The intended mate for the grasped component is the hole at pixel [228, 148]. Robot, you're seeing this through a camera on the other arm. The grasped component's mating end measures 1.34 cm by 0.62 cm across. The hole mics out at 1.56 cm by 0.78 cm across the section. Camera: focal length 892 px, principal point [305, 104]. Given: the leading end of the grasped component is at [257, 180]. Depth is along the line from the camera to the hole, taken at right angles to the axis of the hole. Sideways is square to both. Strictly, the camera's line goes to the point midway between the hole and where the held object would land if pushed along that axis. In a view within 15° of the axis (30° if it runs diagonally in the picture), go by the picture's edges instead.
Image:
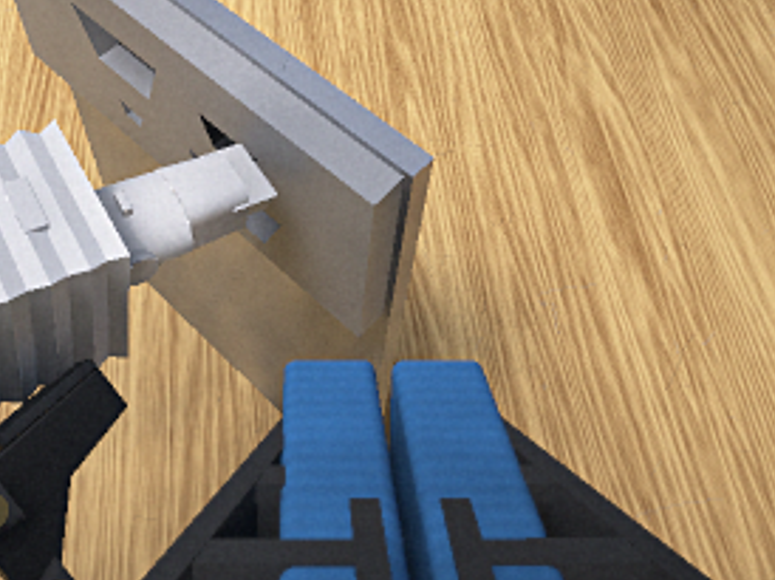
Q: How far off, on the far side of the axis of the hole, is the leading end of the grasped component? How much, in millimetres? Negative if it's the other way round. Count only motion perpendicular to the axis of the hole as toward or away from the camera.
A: -7.5
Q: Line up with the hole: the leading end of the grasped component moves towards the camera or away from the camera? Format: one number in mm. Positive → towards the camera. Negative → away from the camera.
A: -7.5
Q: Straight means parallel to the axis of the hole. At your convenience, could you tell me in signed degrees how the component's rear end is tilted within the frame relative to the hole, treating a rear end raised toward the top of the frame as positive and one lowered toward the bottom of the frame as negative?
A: +19°
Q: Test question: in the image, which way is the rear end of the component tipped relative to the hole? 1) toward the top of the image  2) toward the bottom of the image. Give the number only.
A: 1
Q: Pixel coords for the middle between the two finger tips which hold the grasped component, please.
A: [6, 264]
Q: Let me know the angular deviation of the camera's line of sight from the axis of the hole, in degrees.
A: 69°
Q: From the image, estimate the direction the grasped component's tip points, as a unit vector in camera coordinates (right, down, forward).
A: [0.84, -0.27, 0.46]
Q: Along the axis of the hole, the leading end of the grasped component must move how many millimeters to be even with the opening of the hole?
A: 2.5 mm
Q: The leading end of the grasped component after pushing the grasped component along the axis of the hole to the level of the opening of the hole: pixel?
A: [267, 171]
